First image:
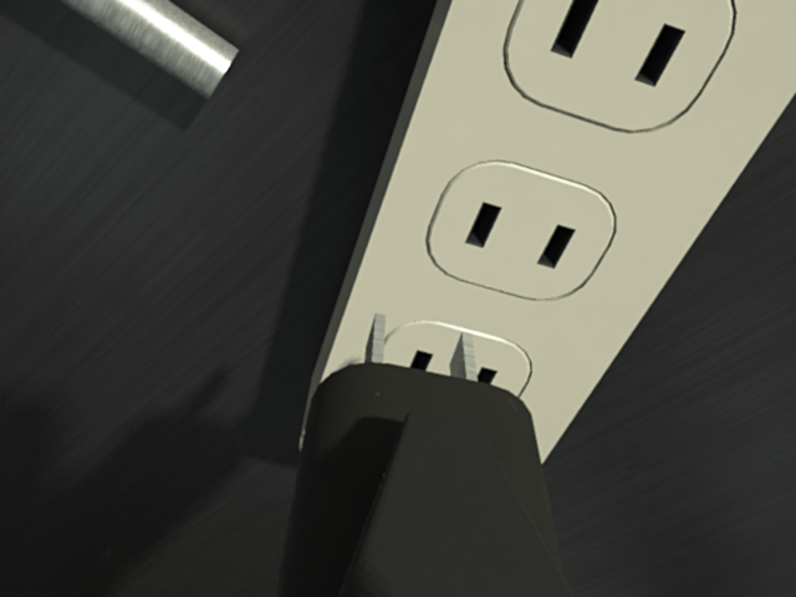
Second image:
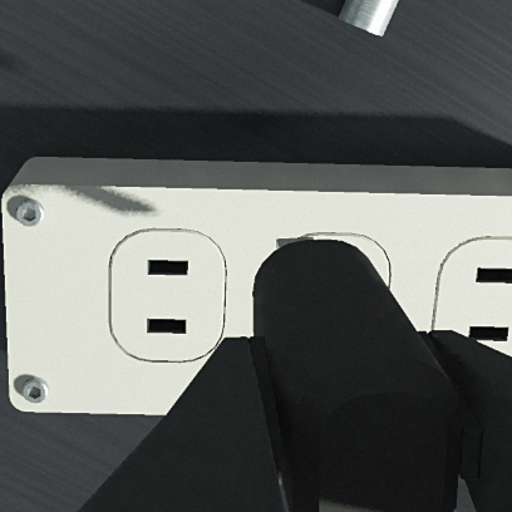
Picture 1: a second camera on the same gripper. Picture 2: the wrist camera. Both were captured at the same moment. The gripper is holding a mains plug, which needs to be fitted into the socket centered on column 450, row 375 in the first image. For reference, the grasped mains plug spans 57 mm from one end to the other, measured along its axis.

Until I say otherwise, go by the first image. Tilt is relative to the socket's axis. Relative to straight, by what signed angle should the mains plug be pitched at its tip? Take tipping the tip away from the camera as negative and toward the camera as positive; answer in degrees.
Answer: +3°
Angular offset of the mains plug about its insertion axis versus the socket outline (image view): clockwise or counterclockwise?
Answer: counterclockwise
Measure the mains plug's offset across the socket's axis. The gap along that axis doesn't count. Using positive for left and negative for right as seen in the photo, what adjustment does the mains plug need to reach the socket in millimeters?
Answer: -5 mm
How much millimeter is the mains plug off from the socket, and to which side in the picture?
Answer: 5 mm to the left
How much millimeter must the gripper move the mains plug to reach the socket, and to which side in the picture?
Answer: 5 mm to the right
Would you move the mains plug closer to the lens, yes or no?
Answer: No
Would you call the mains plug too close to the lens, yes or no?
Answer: Yes
